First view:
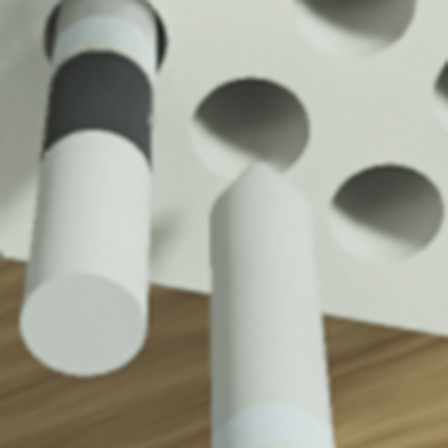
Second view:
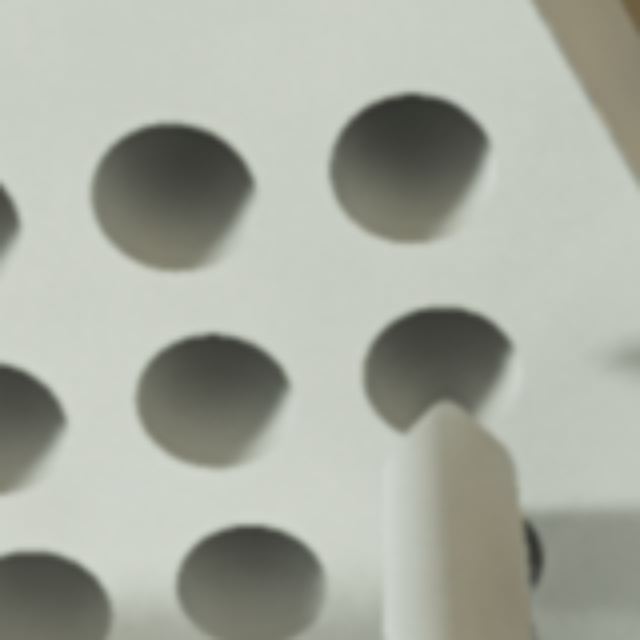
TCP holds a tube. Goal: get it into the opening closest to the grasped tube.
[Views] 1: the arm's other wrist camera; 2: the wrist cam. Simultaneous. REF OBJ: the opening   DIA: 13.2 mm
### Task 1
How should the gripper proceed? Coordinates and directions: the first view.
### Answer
It's lined up and straight, so guide it straight in.
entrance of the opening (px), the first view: (250, 130)
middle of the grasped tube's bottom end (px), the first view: (257, 172)
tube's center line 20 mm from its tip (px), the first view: (263, 278)
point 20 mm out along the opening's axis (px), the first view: (255, 229)
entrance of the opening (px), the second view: (441, 375)
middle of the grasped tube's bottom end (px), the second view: (446, 416)
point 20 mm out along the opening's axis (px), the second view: (449, 510)
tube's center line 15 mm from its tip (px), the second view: (452, 520)
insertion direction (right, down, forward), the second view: [-0.05, -0.57, 0.82]
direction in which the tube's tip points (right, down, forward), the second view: [-0.05, -0.57, 0.82]
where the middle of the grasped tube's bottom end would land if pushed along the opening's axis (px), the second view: (443, 365)
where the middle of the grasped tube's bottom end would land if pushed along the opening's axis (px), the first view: (255, 135)
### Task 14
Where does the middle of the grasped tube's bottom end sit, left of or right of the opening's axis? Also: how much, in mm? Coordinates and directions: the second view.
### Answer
right, 0.2 mm
